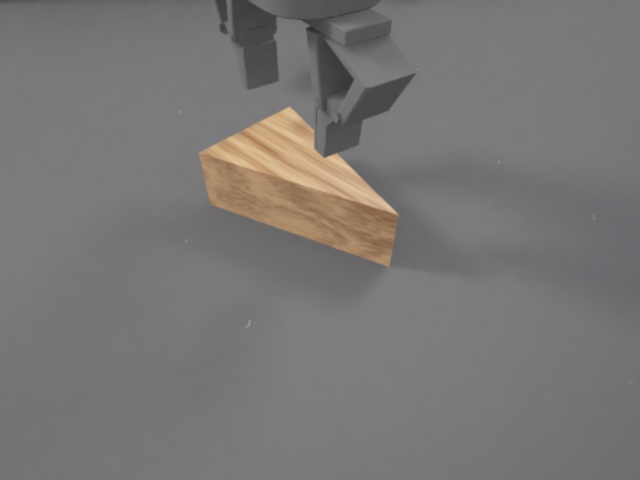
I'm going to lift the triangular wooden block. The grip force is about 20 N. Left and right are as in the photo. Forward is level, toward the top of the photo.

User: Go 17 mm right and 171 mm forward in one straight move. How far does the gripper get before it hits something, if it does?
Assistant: All the way
